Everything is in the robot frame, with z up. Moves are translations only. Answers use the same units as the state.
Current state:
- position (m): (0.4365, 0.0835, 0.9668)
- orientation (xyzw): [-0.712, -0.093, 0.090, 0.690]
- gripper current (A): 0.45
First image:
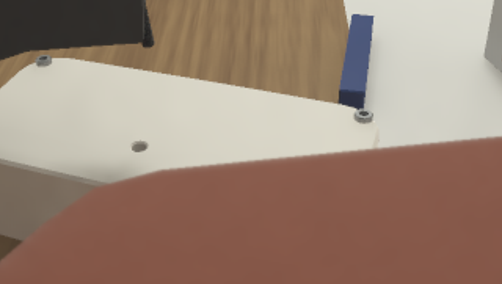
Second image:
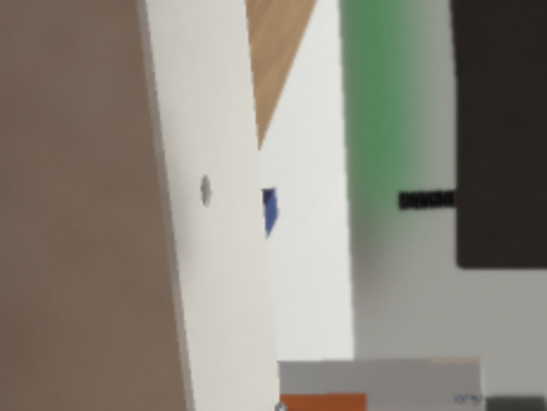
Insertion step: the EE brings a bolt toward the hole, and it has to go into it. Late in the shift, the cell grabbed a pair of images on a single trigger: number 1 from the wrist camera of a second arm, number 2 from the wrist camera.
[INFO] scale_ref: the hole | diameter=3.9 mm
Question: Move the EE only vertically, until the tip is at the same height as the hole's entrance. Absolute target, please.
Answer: (0.4365, 0.0835, 0.9397)
